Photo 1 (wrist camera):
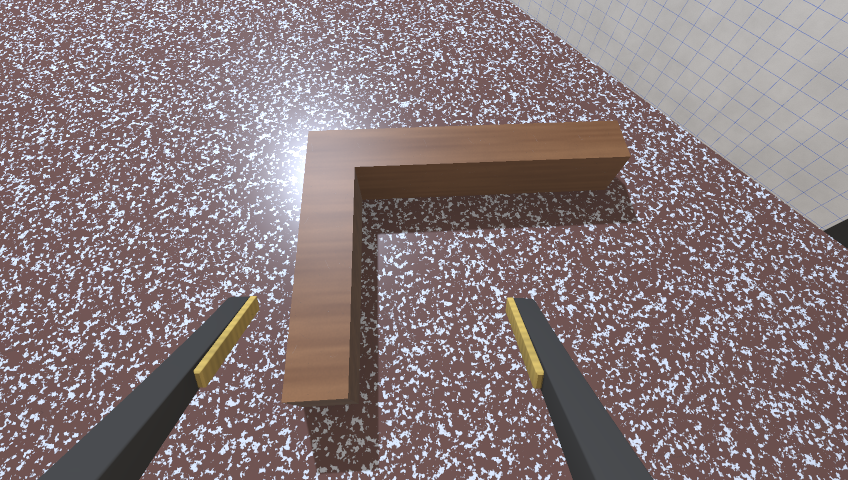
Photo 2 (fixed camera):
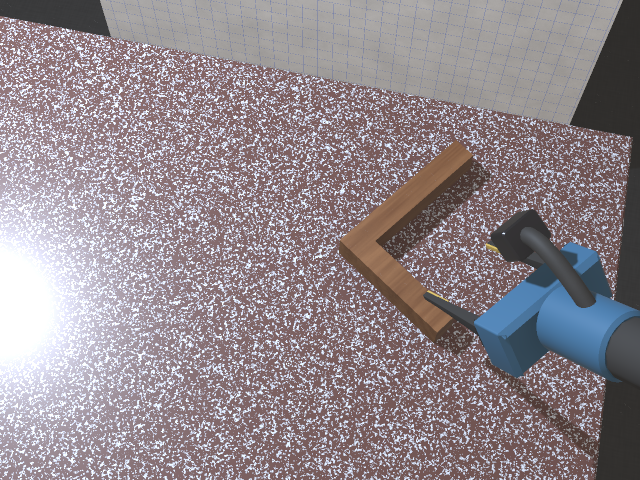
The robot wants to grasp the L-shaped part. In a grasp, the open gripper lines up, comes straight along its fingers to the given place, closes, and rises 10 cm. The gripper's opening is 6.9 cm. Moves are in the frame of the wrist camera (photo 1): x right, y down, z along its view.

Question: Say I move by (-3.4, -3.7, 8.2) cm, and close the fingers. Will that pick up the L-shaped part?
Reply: Yes

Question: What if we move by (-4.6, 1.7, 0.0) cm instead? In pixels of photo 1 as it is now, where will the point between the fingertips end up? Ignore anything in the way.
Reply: (219, 365)

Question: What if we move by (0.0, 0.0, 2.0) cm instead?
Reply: (389, 293)
